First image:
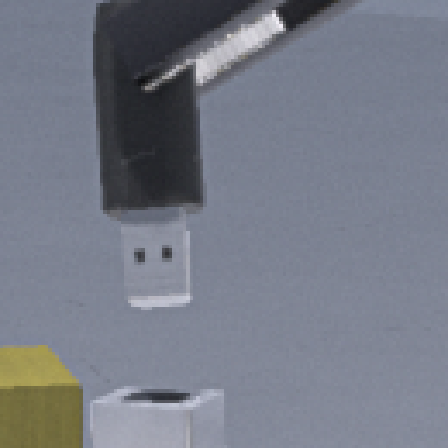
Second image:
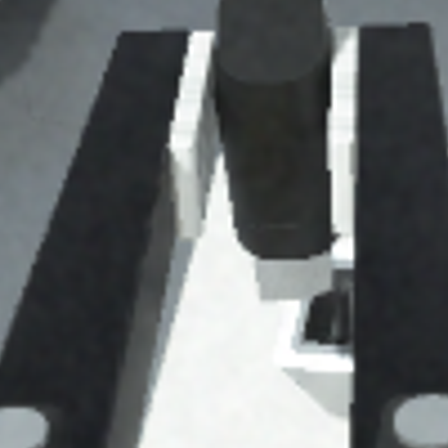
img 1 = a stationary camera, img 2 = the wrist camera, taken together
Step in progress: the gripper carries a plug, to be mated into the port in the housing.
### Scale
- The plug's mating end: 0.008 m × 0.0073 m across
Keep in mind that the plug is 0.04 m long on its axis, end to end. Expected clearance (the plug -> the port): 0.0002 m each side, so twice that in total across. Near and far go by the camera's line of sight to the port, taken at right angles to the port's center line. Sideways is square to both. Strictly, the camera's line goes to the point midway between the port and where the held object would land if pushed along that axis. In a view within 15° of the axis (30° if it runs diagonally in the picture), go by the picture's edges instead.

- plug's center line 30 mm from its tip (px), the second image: [277, 93]
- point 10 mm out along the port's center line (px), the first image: [156, 321]
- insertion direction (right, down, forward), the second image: [0.31, 0.56, 0.77]

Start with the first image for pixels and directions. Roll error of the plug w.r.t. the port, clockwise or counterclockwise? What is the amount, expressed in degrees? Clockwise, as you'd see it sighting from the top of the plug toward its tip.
counterclockwise, 14.4 degrees
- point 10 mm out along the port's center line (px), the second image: [309, 269]
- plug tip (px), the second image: [296, 266]
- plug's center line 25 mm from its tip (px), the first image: [147, 114]
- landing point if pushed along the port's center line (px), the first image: [162, 397]
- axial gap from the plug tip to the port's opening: 12.5 mm
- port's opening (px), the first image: [158, 397]

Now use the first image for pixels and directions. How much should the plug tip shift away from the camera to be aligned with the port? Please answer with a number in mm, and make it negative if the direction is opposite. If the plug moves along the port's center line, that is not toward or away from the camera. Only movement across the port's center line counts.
0.5
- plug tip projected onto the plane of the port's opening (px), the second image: [339, 313]

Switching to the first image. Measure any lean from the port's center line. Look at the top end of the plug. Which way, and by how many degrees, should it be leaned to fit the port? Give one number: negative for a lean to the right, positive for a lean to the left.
-2.8°

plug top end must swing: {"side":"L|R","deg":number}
{"side":"R","deg":2.8}
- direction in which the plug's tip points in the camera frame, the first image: [0.07, 0.97, -0.22]
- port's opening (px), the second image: [343, 306]

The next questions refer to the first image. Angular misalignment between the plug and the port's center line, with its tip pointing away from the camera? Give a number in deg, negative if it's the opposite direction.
-18.3
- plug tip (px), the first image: [160, 302]

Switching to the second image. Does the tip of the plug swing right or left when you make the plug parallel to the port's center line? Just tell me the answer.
right

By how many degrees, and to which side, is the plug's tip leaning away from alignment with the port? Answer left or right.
17.3 degrees, left
